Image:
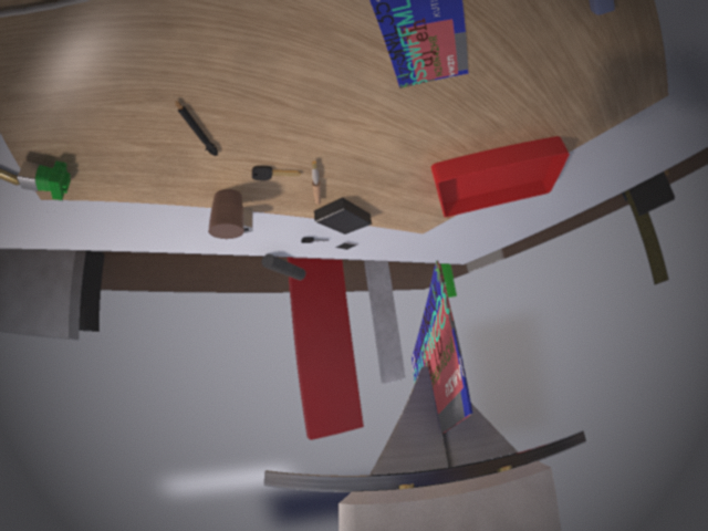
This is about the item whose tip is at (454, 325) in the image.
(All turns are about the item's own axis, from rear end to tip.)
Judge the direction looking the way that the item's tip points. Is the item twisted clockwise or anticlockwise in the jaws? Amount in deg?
0 degrees
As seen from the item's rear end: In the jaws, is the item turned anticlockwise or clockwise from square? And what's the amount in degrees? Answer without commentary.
0 degrees
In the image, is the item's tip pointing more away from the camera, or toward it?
toward
